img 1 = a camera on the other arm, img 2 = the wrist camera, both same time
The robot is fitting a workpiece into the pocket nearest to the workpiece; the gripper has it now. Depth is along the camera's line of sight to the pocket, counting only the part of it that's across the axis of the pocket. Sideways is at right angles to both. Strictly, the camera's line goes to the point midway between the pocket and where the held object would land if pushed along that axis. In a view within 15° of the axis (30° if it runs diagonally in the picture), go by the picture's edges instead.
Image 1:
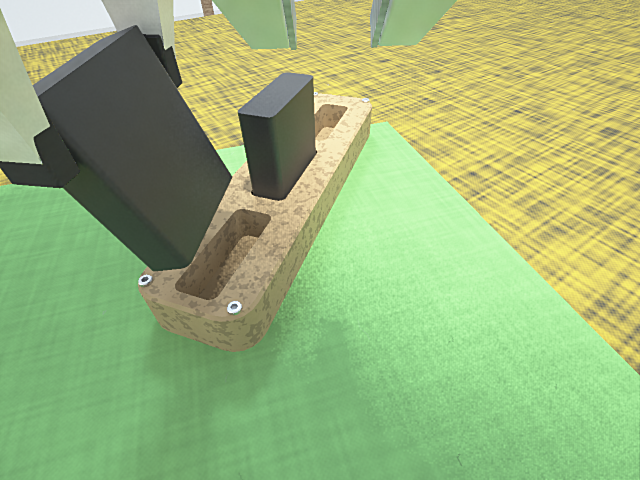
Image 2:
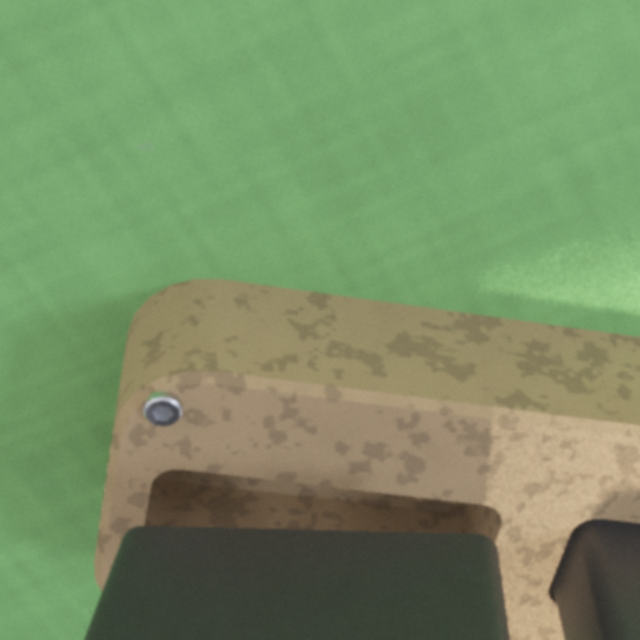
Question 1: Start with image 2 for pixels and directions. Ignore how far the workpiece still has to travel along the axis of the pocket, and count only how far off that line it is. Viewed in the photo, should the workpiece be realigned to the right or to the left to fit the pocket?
Right
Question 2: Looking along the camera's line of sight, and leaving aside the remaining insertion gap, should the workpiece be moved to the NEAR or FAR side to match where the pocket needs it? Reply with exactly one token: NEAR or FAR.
FAR
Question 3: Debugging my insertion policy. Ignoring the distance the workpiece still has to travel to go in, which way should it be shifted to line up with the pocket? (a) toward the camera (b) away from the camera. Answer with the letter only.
b
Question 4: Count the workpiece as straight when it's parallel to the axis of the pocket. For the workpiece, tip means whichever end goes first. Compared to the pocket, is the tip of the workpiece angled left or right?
Right.
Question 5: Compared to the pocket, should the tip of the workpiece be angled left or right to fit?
Left.
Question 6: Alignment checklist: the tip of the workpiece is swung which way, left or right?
right
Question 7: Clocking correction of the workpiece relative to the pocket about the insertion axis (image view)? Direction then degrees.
CW 11 deg
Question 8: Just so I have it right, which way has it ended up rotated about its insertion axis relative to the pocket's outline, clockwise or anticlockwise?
Anticlockwise
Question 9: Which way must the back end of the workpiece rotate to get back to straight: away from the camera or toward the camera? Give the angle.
Away from the camera, 17°
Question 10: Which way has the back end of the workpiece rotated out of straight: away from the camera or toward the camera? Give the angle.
Toward the camera, 17°
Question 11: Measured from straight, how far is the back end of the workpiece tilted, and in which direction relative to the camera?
17°, toward the camera
